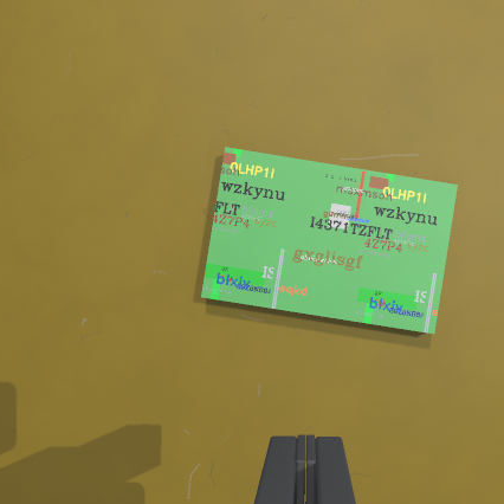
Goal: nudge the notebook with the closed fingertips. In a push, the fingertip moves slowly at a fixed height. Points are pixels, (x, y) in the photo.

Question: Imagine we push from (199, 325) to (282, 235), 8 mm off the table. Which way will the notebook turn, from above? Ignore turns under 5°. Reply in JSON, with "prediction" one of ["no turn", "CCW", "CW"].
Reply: {"prediction": "CW"}
